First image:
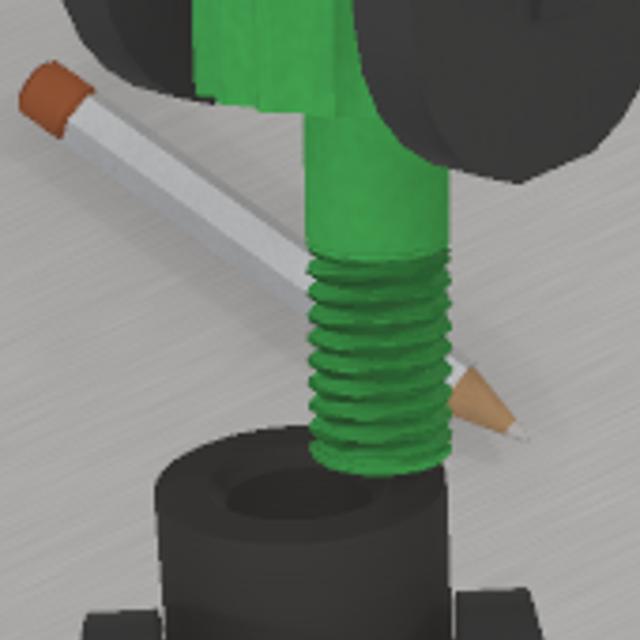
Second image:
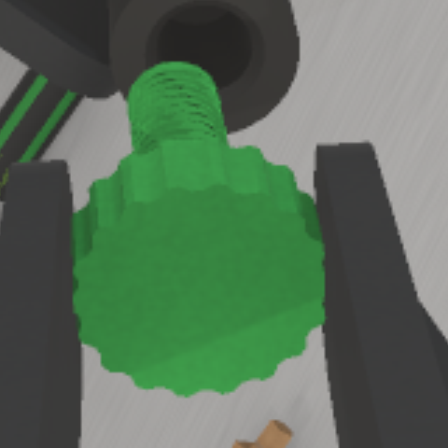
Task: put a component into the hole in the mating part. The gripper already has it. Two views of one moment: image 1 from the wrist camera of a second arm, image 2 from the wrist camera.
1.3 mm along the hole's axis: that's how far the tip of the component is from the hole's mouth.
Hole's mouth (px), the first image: [299, 481]
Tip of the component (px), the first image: [381, 453]
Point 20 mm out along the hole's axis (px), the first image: [279, 130]
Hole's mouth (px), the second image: [205, 54]
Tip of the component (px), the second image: [173, 99]
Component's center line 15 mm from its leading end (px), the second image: [187, 201]
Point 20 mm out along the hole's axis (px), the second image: [220, 172]
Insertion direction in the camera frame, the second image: [-0.04, -0.40, 0.92]
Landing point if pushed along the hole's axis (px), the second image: [172, 92]
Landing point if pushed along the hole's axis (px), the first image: [382, 475]
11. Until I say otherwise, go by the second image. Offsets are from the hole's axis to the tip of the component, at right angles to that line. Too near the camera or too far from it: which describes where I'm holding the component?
Too far from it.
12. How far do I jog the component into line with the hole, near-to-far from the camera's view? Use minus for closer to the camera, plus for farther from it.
-3.3 mm
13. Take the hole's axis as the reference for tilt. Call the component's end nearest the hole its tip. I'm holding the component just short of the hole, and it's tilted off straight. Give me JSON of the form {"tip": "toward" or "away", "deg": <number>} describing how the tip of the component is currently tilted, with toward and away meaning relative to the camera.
{"tip": "toward", "deg": 4}
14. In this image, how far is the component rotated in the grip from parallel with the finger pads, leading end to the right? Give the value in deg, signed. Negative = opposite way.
-3
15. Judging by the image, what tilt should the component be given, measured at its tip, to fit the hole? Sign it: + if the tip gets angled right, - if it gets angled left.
2°
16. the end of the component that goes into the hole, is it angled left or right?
left
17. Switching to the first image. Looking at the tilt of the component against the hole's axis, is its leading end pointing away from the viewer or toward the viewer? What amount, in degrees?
4 degrees toward
